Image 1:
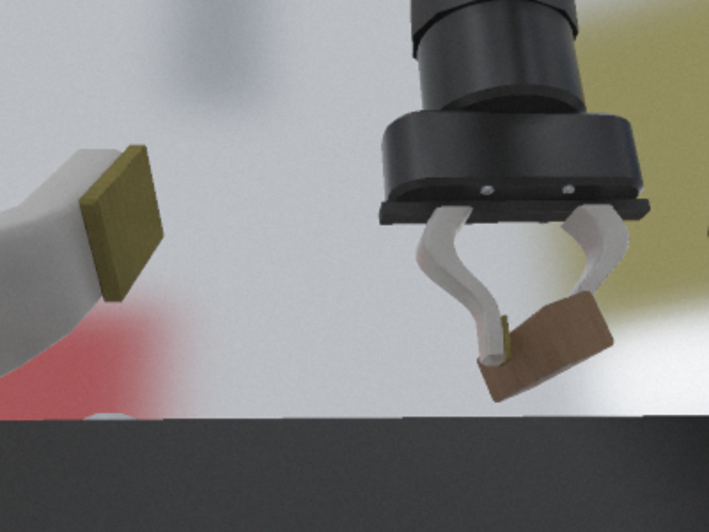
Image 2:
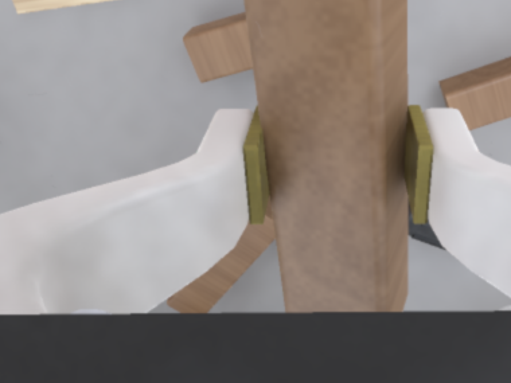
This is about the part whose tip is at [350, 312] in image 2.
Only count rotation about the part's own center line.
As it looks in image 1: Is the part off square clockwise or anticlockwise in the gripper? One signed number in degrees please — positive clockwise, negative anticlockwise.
-18
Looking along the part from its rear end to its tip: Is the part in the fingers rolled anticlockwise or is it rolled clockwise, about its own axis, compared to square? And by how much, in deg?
18° clockwise
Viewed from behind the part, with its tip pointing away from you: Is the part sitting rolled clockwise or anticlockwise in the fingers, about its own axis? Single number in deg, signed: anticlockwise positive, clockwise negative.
-18
